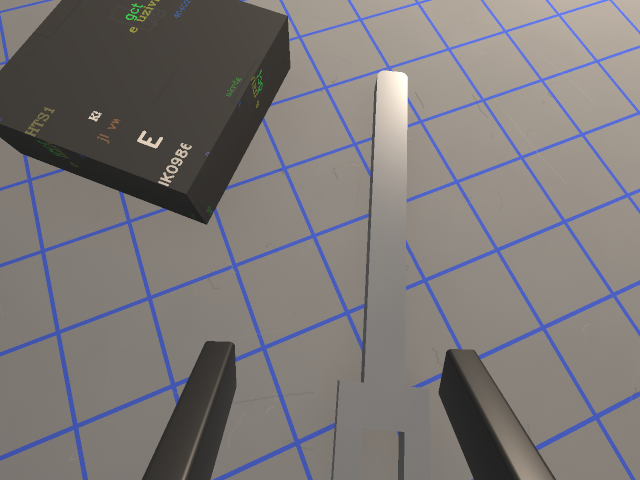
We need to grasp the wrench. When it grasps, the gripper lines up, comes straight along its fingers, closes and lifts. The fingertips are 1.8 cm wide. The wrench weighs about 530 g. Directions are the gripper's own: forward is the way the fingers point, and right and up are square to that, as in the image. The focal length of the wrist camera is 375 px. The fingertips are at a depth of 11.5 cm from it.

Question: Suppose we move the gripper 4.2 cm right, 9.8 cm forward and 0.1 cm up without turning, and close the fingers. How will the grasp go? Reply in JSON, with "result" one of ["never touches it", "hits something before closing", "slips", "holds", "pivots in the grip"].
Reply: {"result": "holds"}
